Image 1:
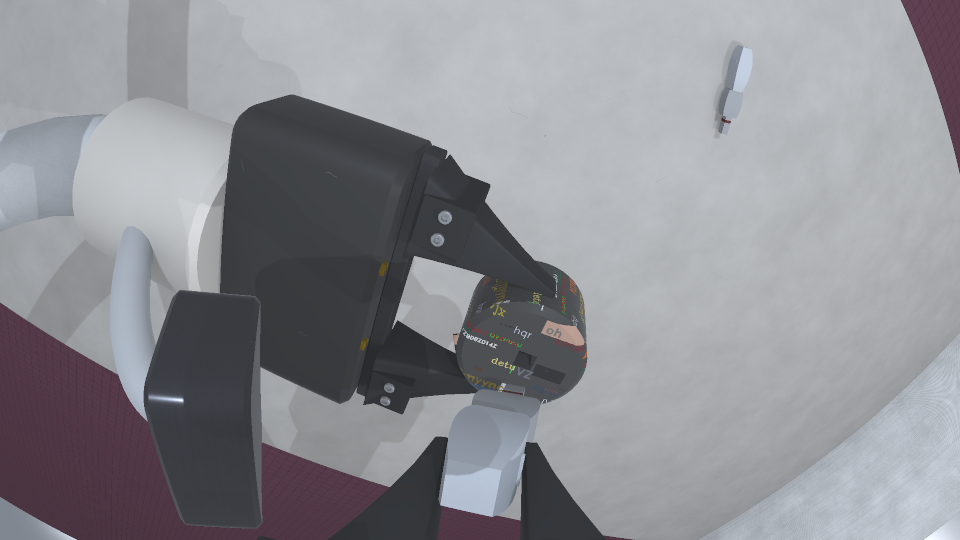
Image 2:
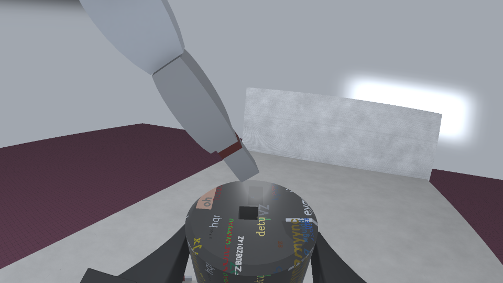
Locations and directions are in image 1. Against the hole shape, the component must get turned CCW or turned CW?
CW
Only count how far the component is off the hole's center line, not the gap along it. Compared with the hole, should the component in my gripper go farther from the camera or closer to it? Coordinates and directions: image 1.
It should go farther from the camera.
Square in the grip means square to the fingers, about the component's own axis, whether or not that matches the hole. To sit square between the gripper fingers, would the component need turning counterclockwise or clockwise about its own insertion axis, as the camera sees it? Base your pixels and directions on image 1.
Counterclockwise
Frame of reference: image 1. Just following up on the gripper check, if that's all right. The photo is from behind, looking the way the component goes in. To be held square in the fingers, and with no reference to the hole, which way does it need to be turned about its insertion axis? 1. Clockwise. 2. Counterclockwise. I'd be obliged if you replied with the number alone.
2
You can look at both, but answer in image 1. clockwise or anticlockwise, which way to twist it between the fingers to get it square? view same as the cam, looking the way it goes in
anticlockwise
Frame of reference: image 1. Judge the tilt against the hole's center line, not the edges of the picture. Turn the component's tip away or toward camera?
toward
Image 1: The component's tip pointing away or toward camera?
away
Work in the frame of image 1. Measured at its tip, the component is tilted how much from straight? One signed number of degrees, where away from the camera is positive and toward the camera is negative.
+30°
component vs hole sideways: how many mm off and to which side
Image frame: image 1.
2 mm, left
